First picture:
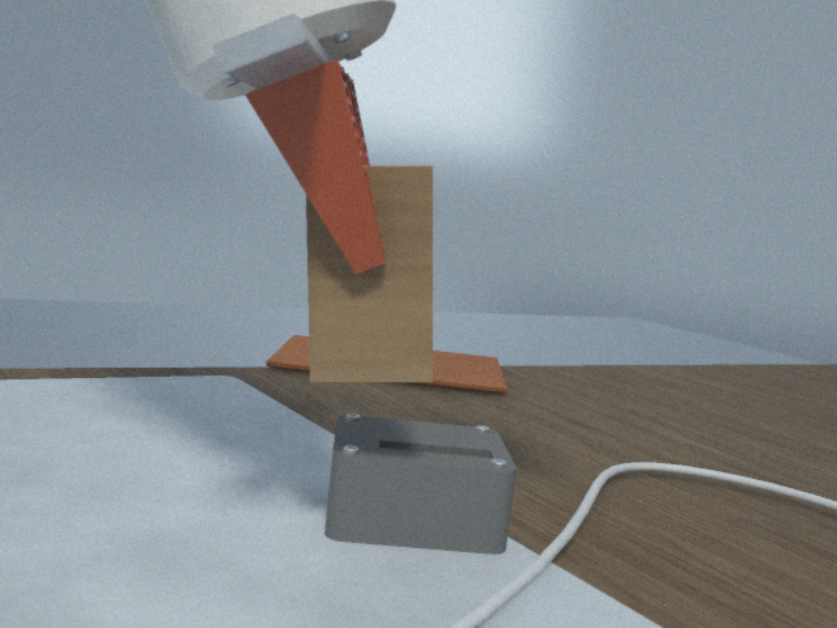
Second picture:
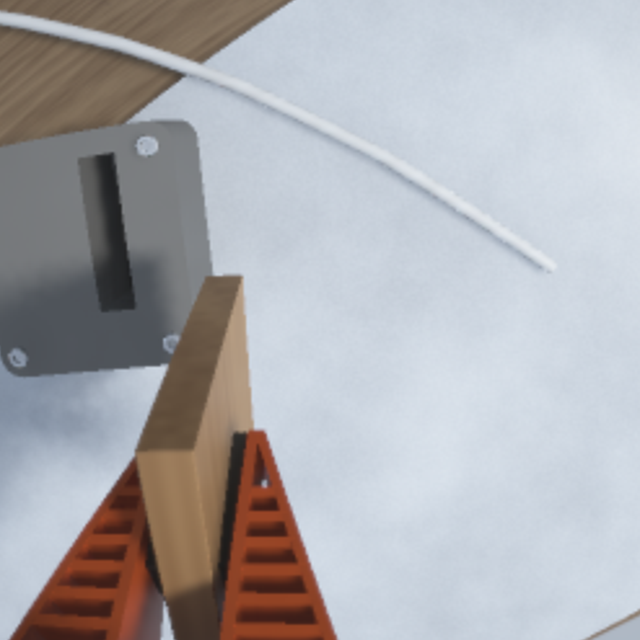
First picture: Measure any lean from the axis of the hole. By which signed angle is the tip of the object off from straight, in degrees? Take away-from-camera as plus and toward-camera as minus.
+3°

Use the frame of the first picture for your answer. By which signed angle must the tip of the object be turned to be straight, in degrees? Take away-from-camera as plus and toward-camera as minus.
-3°

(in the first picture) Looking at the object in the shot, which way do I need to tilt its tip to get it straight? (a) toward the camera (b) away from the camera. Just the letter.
a

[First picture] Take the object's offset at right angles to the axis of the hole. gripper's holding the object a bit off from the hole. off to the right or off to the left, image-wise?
to the left

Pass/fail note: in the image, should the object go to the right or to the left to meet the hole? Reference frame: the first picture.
To the right

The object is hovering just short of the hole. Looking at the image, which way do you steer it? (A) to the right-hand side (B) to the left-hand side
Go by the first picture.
A

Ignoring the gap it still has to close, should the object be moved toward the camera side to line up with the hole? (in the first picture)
No

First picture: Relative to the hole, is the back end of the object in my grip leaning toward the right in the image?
No
